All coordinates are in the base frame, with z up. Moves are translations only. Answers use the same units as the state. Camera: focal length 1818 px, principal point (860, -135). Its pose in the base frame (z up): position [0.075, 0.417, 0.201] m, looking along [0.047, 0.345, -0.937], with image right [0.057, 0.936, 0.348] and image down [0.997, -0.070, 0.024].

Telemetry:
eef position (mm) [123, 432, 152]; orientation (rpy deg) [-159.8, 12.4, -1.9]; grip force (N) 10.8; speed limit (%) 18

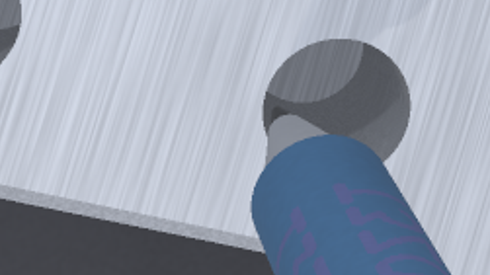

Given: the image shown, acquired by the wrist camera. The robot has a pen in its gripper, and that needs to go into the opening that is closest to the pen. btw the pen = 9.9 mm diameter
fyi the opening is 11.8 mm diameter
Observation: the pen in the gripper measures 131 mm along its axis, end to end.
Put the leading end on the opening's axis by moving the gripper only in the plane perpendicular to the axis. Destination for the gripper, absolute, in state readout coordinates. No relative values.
[123, 437, 152]

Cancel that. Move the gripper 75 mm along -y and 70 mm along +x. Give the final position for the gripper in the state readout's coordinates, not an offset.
[193, 357, 152]
